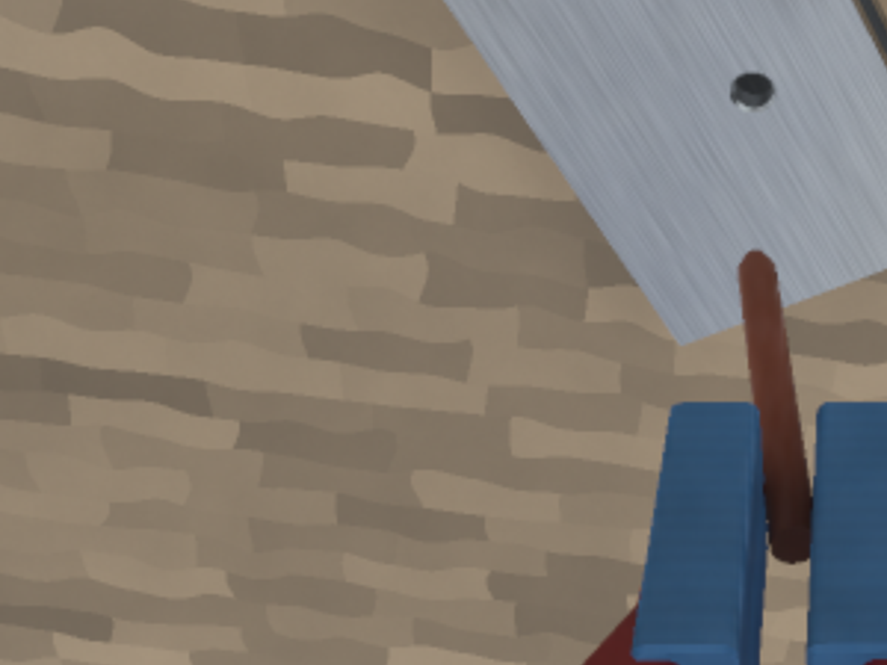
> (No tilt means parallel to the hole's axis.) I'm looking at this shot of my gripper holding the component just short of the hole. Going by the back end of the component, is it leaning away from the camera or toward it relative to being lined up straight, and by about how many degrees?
Toward the camera, 4°
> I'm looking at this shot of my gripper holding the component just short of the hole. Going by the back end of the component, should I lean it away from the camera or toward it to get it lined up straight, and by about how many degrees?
Away from the camera, 4°
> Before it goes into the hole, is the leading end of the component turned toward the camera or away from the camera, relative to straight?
away
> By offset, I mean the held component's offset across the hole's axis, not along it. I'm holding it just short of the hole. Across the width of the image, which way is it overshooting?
To the right.
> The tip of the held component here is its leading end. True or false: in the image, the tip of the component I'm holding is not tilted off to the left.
False
